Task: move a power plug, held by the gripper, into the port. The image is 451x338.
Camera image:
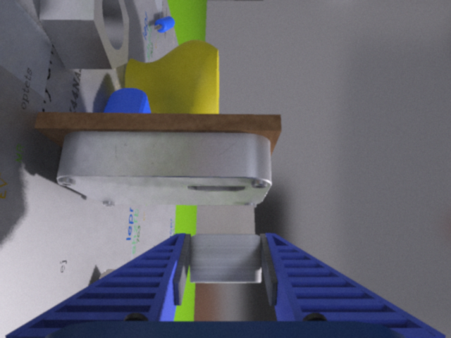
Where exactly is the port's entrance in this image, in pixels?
(215, 188)
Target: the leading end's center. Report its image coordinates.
(225, 207)
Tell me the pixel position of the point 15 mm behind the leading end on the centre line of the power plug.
(225, 244)
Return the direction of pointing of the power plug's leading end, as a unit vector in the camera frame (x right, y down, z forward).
[0.00, -0.93, 0.38]
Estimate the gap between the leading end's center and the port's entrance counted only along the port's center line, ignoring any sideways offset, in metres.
0.0066
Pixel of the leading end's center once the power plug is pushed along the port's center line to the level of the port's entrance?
(225, 192)
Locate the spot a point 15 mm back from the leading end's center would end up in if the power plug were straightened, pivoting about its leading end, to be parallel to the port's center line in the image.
(225, 244)
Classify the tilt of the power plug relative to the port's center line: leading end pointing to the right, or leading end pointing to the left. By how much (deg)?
1 deg left
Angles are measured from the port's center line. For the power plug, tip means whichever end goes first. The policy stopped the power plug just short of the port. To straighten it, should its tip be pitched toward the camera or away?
Its tip should be pitched toward the camera.
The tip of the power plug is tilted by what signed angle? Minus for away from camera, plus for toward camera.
-4°
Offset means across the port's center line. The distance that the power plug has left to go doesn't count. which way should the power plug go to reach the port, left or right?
left
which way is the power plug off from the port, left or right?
right
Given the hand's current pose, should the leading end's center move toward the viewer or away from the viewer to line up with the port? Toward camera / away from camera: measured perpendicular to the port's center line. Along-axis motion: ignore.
toward
